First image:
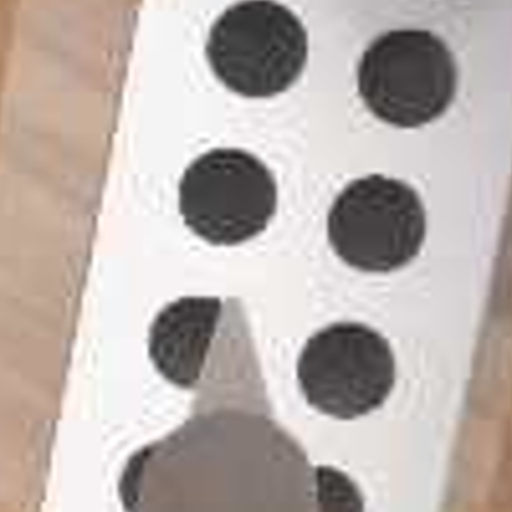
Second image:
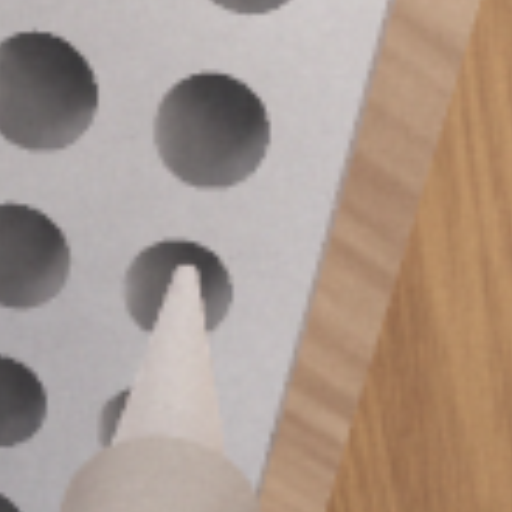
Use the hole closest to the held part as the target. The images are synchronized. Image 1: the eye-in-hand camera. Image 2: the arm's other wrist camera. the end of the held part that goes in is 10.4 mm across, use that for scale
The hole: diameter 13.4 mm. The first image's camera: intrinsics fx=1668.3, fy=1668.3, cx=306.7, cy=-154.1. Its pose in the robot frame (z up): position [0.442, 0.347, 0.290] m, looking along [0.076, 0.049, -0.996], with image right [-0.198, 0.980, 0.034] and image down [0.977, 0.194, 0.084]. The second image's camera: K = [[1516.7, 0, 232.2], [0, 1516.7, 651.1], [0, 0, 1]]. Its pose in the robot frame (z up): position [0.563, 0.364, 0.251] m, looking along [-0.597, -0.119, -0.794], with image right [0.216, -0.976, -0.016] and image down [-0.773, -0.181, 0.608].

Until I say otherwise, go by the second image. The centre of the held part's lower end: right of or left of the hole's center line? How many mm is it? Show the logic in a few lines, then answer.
Tip at [186, 274], hole at [211, 132]
Gap along the axis ≈ 39.1 mm
Pushed straight in, it lands at [200, 133]
Its miss has a component of 11.3 px left
Scale that way ≈ 8.79 px/mm
Offset = 11.3 / 8.79 = 1.3 mm
Answer: Left, 1.3 mm
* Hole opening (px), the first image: [227, 196]
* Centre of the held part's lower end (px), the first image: [234, 303]
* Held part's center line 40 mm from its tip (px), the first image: [229, 476]
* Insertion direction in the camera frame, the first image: [-0.03, -0.08, 1.00]
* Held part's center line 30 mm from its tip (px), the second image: [170, 432]
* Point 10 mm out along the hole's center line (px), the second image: [209, 163]
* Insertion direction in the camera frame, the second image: [0.02, -0.61, 0.79]
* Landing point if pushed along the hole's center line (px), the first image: [237, 195]
